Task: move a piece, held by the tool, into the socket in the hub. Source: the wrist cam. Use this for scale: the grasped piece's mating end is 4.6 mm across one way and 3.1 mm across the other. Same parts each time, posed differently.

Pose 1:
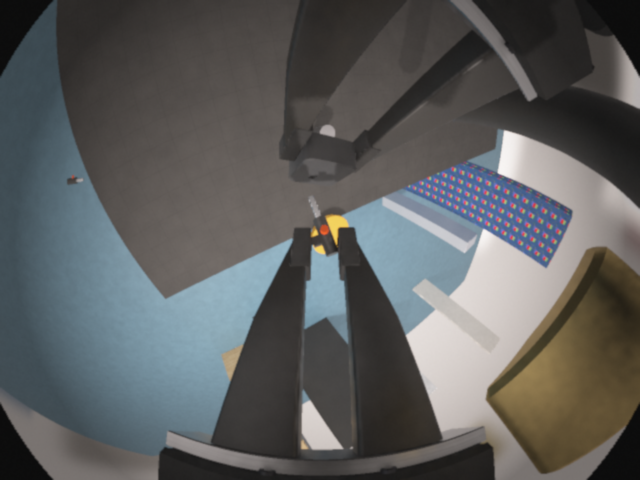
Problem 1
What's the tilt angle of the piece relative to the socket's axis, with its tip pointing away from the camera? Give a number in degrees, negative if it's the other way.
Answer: 7
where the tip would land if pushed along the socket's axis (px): (311, 178)

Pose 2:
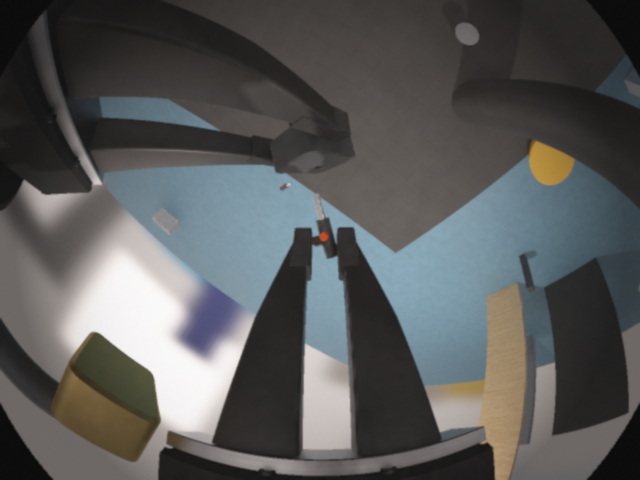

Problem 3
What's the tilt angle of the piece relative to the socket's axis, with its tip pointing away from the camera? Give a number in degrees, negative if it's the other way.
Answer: -4
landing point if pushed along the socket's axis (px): (311, 171)

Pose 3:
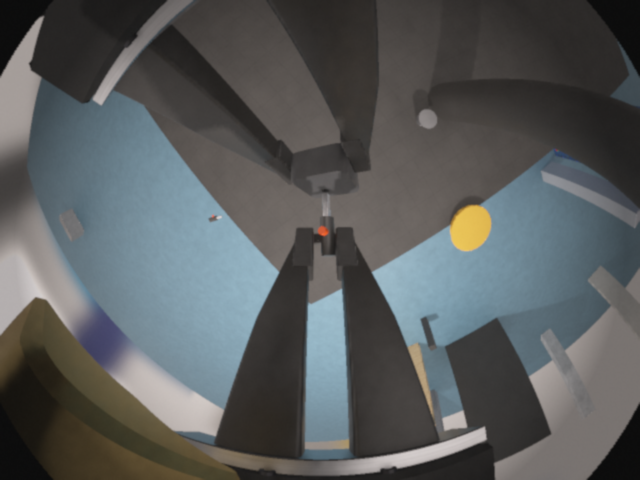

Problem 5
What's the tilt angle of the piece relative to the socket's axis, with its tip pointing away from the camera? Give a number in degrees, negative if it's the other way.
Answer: 1
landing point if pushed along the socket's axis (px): (325, 190)

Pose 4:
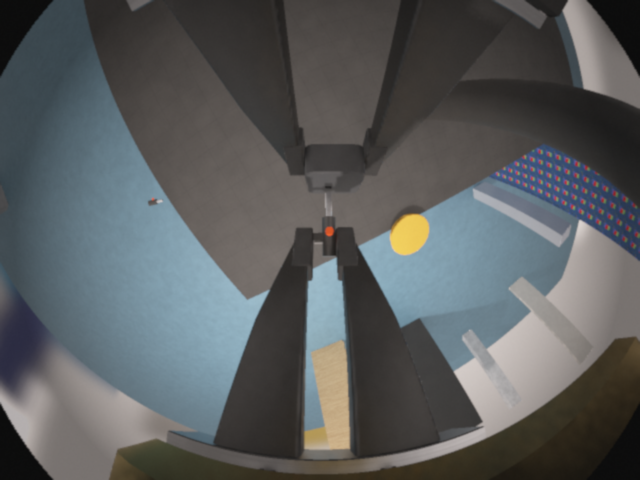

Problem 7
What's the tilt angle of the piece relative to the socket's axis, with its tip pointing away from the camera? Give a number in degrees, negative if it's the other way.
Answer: 0
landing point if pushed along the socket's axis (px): (328, 187)

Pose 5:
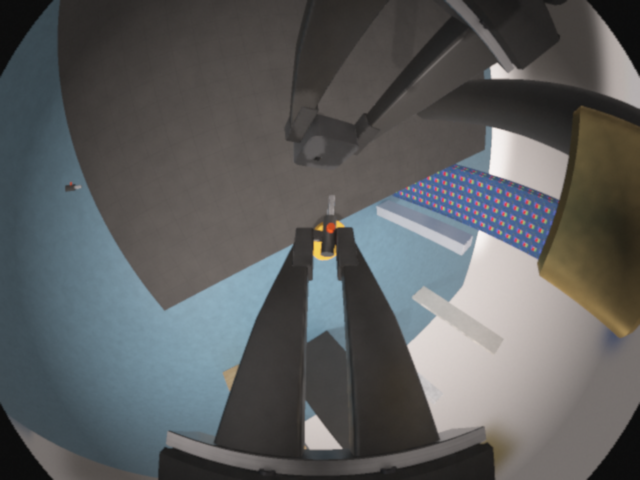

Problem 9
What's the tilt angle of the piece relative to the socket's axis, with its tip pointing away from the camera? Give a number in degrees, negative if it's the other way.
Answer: 9
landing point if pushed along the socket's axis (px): (328, 161)

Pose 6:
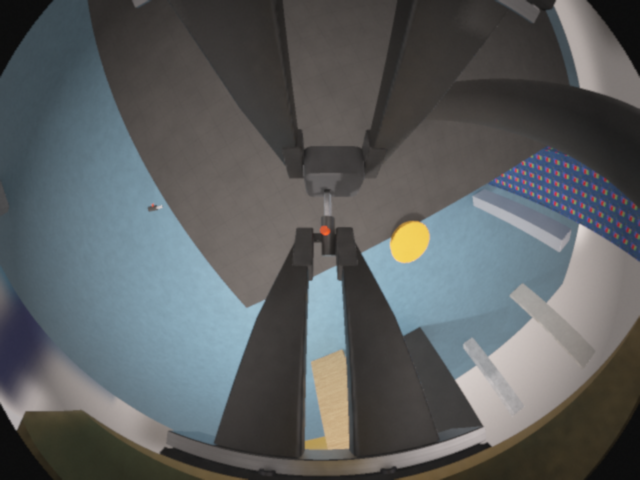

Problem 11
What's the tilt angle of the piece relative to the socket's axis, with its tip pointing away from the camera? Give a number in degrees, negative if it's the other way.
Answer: 1
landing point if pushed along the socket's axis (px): (327, 191)

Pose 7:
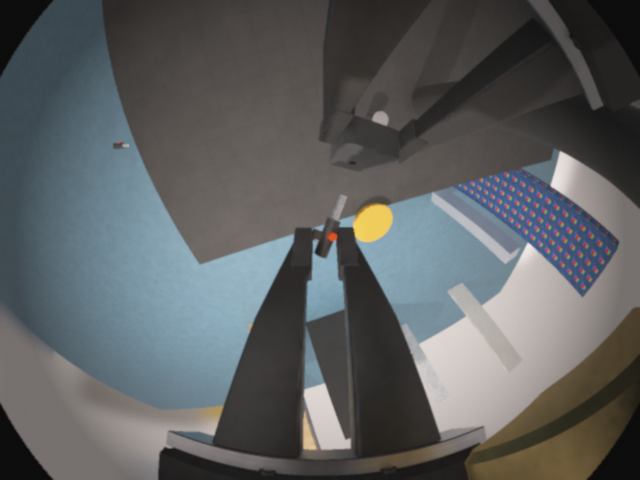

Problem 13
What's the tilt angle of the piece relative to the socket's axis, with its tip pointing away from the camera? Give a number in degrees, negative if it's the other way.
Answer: -7
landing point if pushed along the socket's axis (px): (347, 164)

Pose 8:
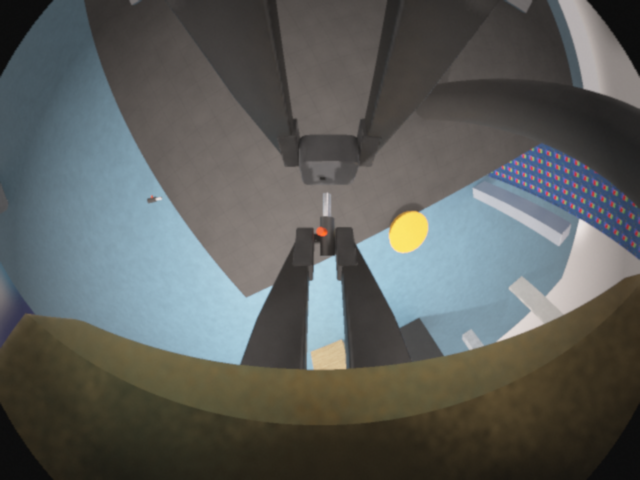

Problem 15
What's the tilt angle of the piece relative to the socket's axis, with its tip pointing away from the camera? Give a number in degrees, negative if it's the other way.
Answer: 0
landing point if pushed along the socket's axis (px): (326, 179)
